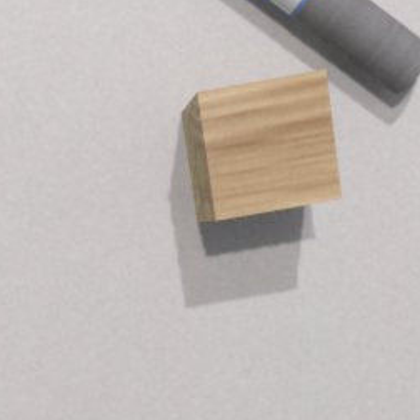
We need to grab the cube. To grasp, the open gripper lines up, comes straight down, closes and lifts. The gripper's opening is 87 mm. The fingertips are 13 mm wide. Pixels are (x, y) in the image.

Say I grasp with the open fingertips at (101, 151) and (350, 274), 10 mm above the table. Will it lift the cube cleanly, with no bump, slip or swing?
No.
